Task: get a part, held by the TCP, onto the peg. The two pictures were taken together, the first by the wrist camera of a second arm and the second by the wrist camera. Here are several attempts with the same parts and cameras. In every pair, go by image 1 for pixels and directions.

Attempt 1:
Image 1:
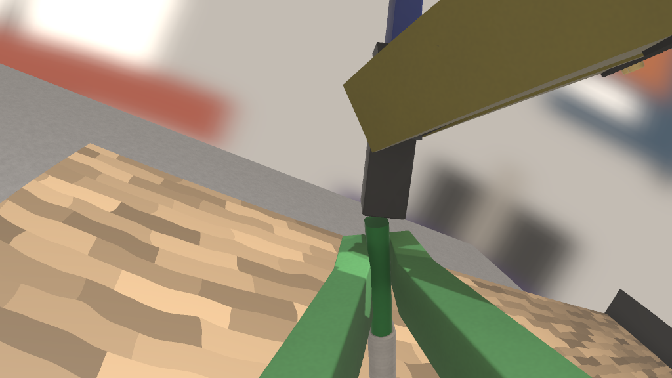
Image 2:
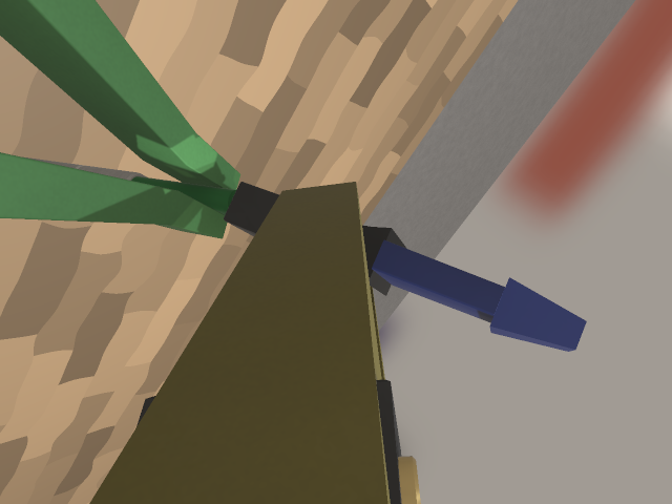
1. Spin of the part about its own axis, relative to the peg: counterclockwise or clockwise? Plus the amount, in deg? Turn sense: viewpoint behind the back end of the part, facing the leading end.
1.0° clockwise

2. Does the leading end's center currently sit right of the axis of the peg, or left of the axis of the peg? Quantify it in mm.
1.5 mm right

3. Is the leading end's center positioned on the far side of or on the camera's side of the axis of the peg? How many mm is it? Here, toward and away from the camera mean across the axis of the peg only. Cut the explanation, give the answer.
1.4 mm to the camera's side

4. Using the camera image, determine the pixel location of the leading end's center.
(381, 209)

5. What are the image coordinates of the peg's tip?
(376, 221)

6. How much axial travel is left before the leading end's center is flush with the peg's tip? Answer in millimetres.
3.5 mm

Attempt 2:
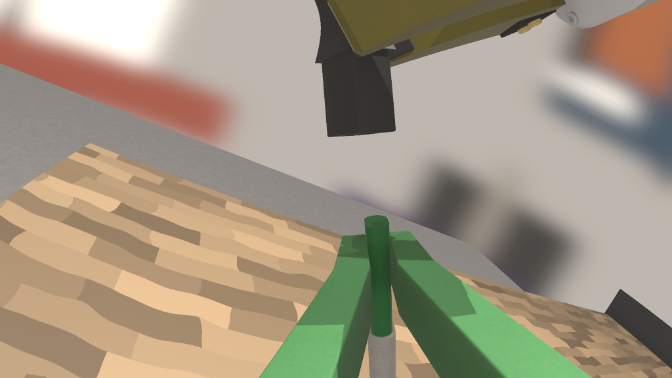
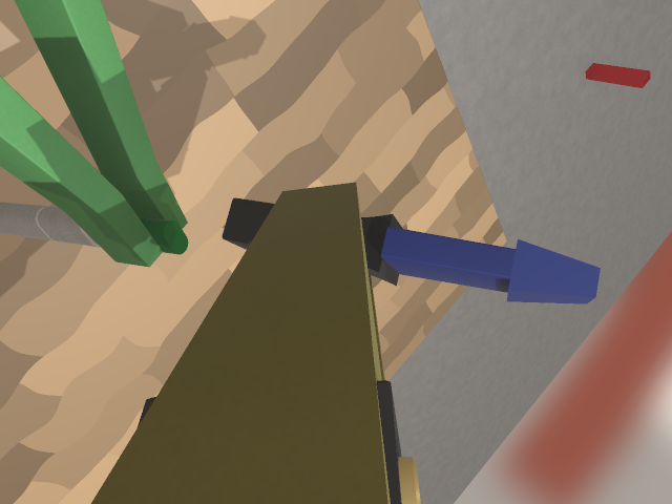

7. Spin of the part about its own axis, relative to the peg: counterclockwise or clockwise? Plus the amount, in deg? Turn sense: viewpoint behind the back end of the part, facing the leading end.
31.2° counterclockwise

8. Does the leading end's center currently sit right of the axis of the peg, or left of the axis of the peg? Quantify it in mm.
2.5 mm left

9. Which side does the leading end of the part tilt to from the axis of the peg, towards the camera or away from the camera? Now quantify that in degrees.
5.6° towards

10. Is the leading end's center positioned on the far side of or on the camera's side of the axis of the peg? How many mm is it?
4.2 mm to the camera's side

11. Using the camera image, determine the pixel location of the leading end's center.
(360, 134)

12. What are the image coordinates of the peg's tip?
(376, 221)

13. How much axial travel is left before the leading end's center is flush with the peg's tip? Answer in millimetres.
23.2 mm

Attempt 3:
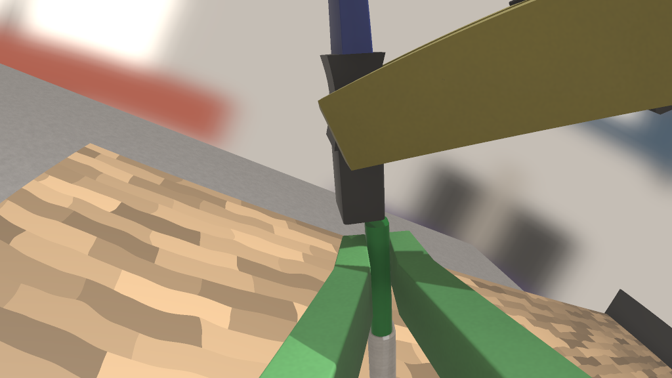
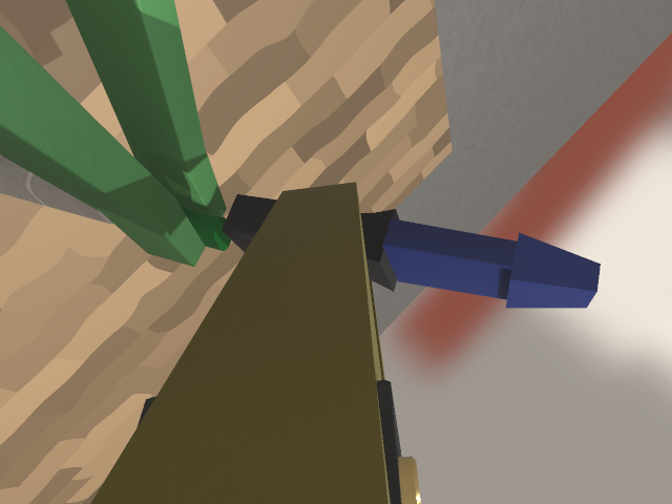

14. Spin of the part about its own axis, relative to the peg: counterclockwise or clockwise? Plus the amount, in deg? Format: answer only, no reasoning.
7.9° counterclockwise

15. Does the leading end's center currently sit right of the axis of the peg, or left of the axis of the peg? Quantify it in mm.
4.3 mm left

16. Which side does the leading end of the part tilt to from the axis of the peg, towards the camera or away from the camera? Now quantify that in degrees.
9.8° away

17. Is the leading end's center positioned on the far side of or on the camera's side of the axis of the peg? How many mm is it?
1.0 mm to the far side

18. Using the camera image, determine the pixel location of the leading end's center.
(359, 210)

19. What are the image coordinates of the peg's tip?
(376, 221)

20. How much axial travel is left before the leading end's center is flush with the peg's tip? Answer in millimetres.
3.0 mm

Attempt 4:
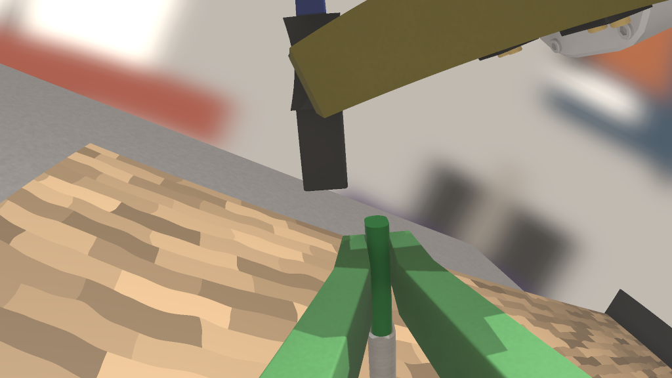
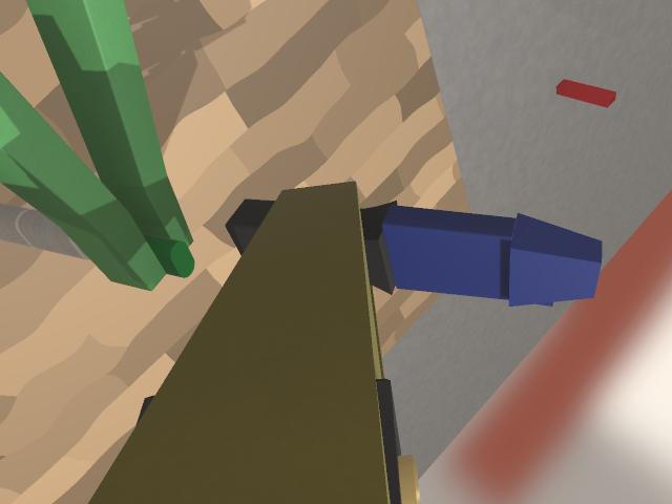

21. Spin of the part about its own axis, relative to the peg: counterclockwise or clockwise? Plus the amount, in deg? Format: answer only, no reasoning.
1.3° counterclockwise

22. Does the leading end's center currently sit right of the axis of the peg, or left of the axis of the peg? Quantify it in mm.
12.1 mm left

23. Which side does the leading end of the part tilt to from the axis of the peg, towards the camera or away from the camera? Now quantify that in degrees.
5.1° away

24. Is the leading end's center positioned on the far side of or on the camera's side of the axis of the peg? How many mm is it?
0.5 mm to the camera's side

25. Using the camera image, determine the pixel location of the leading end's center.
(326, 181)

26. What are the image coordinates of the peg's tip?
(376, 221)

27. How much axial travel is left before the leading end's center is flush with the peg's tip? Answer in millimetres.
11.7 mm
